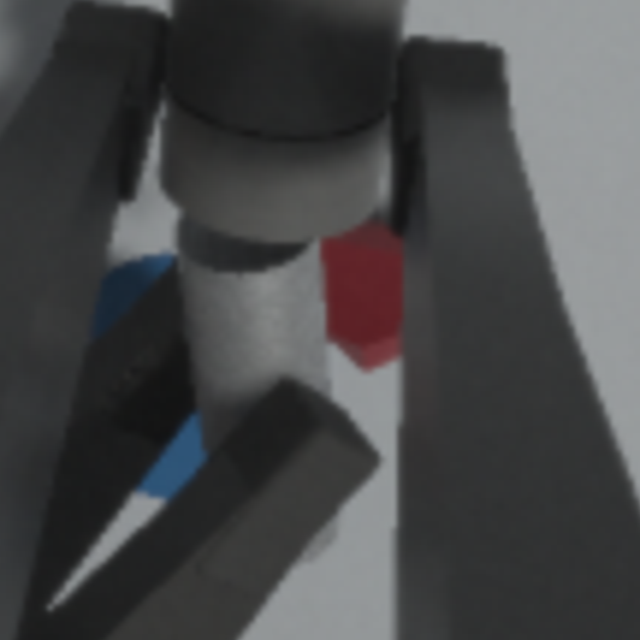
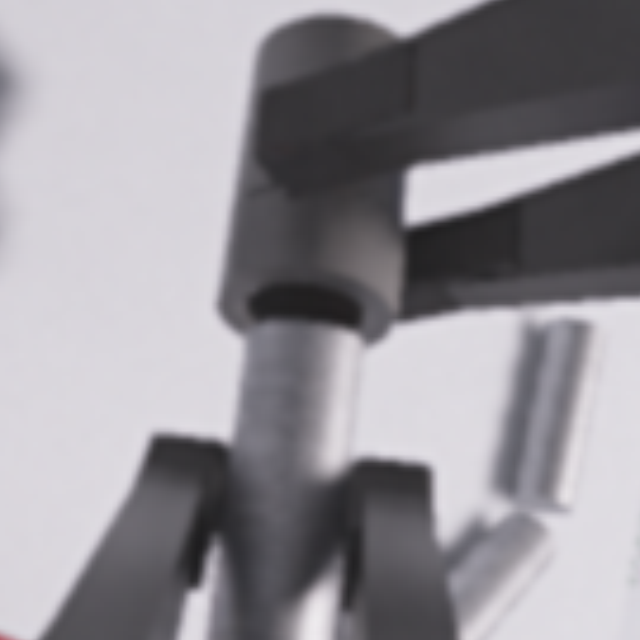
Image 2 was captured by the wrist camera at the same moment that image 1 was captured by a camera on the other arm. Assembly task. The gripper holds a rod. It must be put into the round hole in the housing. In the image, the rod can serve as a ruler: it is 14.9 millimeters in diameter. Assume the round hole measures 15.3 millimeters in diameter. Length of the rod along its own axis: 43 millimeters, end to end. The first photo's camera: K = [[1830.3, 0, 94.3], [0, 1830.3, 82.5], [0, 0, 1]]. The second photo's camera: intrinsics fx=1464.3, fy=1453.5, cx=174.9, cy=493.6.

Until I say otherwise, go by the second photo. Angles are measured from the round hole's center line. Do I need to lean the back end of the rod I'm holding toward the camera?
Yes.

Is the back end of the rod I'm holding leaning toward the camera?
No.

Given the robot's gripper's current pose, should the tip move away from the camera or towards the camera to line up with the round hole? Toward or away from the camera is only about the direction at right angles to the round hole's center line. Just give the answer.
away

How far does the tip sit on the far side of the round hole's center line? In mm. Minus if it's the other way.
-2.4
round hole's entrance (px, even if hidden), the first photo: x=269, y=178
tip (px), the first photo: x=246, y=227
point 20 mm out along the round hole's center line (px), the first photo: x=253, y=334
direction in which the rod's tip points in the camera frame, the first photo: [-0.13, -0.83, -0.54]
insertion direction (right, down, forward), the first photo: [0.04, -0.87, -0.49]
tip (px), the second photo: x=304, y=342
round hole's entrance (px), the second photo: x=304, y=314
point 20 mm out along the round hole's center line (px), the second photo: x=285, y=458
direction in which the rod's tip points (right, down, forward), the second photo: [0.13, -0.97, 0.20]
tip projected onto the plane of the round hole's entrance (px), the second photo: x=308, y=305
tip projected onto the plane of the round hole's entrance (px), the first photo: x=250, y=185
